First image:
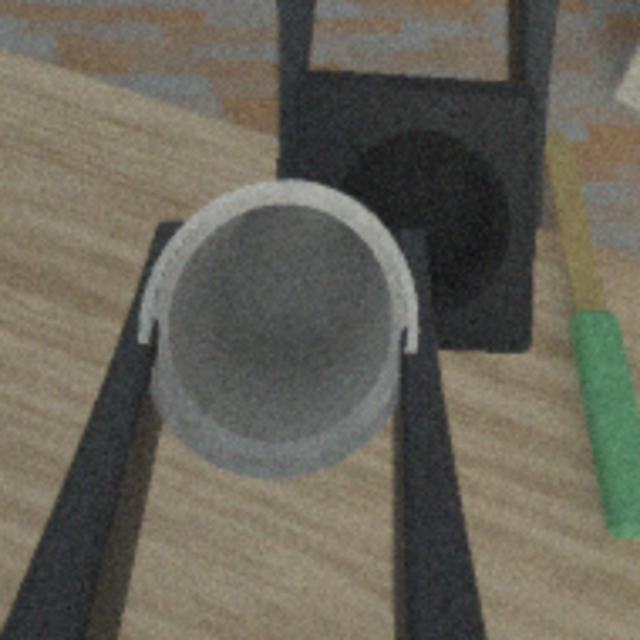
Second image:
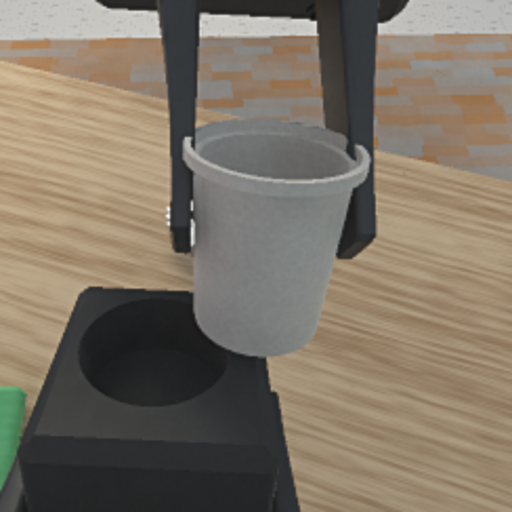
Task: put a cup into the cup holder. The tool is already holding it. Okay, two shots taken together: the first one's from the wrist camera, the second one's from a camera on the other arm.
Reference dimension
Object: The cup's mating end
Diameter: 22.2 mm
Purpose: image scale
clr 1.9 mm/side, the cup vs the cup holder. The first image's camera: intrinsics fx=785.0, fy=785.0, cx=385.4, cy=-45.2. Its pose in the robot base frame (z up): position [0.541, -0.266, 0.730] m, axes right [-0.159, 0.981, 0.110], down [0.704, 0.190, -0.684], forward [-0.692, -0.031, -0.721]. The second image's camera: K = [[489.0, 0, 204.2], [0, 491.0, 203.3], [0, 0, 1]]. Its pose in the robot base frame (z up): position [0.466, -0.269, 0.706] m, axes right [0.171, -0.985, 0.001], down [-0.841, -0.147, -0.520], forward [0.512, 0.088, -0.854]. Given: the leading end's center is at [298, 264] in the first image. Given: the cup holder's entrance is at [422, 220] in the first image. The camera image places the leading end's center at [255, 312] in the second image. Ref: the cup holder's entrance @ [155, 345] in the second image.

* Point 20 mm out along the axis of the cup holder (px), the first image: [438, 242]
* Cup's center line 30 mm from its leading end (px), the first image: [281, 320]
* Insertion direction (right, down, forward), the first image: [-0.05, 0.19, 0.98]
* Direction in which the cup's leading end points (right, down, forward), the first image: [-0.05, 0.19, 0.98]
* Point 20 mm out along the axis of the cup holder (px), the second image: [156, 245]
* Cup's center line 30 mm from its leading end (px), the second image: [273, 157]
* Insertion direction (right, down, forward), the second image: [-0.05, 0.89, 0.44]
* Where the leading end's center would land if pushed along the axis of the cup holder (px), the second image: [253, 324]
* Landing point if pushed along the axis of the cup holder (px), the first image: [299, 260]

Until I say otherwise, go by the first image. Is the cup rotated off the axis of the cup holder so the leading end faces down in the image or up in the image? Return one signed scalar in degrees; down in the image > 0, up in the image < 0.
0

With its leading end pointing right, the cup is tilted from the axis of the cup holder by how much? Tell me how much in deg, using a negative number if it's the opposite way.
0

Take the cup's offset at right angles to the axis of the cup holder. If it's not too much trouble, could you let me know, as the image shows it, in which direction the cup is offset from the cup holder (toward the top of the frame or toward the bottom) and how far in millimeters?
Toward the bottom of the frame, 5.4 mm

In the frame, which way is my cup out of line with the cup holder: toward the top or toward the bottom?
bottom
